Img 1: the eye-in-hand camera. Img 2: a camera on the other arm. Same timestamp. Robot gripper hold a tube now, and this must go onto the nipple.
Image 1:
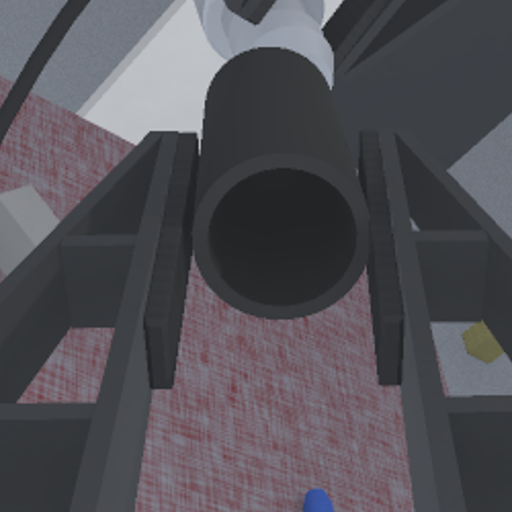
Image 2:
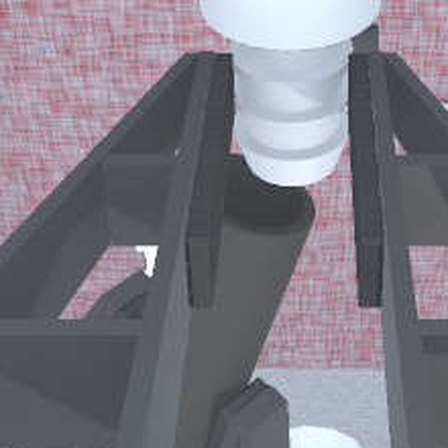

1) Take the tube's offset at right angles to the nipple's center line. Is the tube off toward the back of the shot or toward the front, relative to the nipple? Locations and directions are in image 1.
Toward the front
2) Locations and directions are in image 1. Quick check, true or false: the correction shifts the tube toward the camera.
False
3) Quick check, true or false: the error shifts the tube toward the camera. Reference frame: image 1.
True
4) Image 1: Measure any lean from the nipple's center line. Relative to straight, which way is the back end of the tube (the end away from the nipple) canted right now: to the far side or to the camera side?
Camera side
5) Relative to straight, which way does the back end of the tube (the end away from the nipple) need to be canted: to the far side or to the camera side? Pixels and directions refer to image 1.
Far side
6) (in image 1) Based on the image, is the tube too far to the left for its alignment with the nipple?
Yes
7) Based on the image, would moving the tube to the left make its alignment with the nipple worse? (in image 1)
Yes
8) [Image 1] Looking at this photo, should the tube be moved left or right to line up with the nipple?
It should be moved right.
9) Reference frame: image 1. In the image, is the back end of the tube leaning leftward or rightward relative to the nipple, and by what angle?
Leftward, 4°
